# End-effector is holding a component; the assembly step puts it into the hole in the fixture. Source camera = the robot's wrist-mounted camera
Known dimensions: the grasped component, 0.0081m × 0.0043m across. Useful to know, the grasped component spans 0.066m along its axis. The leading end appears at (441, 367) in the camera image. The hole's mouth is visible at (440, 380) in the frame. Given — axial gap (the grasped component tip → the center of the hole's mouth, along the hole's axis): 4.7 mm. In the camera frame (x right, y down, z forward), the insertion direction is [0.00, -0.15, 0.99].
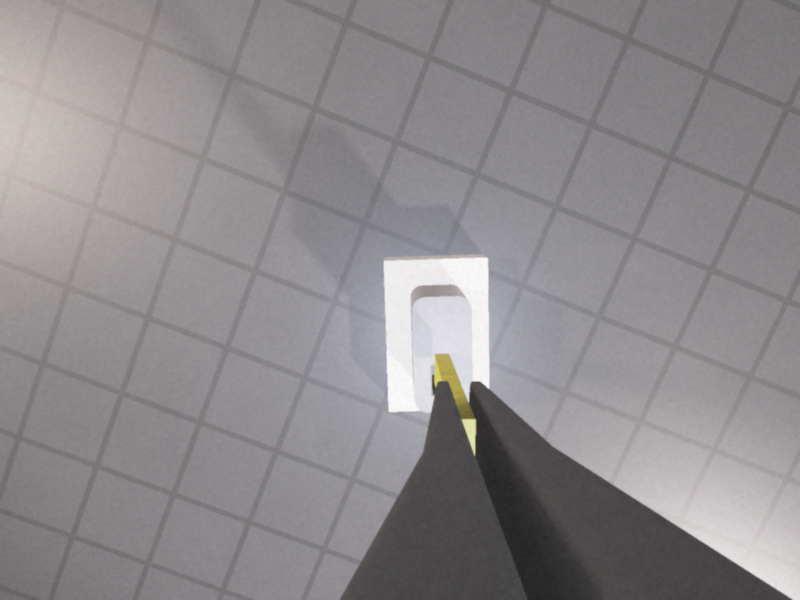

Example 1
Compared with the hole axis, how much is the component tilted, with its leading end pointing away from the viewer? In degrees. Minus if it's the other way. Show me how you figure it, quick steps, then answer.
Leading end at (441, 367)
10 mm back along its center line: (444, 375)
If it were straight, that would be at (444, 376)
The difference has a component of 1.3 px toward the viewer
At about 3.53 px/mm, that's 1.3 / 3.53 = 0.4 mm
Its back end leans asin(0.4 / 10) = 2° that way, so its leading end points away from the viewer
Answer: +2

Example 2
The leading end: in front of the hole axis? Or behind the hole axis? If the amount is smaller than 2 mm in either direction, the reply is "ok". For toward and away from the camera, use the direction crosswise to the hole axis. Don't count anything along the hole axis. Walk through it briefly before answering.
Leading end at (441, 367), hole at (440, 380)
Gap along the axis ≈ 4.7 mm
Pushed straight in, it lands at (440, 363)
Its miss has a component of 16.3 px toward the viewer
Scale that way ≈ 3.26 px/mm
Offset = 16.3 / 3.26 = 5.0 mm
Answer: in front

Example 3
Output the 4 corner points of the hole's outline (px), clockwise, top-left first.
(431, 365), (448, 365), (449, 394), (432, 394)

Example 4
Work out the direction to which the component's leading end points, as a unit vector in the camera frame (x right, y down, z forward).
[0.00, -0.11, 0.99]

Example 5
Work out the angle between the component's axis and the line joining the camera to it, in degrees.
13

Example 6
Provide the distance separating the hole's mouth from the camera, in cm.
19.9 cm
